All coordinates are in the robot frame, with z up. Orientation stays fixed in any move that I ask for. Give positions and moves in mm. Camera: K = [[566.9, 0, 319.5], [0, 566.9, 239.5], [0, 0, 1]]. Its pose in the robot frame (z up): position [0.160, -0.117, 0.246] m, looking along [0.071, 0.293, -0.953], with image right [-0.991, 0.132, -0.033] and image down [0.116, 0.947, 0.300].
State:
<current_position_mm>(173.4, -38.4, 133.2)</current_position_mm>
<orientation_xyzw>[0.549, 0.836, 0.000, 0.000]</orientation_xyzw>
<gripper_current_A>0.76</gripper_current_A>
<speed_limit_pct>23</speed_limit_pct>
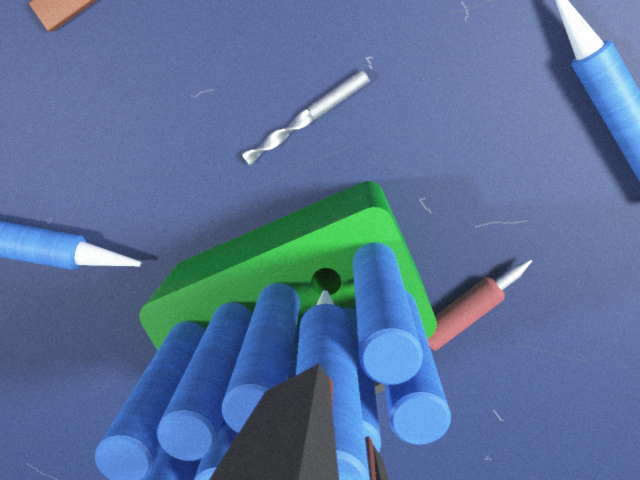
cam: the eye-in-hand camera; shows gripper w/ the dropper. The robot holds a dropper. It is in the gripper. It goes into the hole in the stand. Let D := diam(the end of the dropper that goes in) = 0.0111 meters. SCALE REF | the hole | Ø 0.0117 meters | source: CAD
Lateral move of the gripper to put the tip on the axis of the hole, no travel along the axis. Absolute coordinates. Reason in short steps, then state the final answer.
Now at (173.4, -38.4, 133.2)
Move by (-0.1, -0.1, 0.0)
x: 173.4 - 0.1 = 173.3
y: -38.4 - 0.1 = -38.5
z: 133.2 + 0.0 = 133.2
So: (173.3, -38.5, 133.2)

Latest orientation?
[0.549, 0.836, 0.000, 0.000]

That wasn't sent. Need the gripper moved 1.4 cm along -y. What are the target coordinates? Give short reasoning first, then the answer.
Now at (173.4, -38.4, 133.2)
Move by (0.0, -14.0, 0.0)
x: 173.4 + 0.0 = 173.4
y: -38.4 - 14.0 = -52.4
z: 133.2 + 0.0 = 133.2
So: (173.4, -52.4, 133.2)
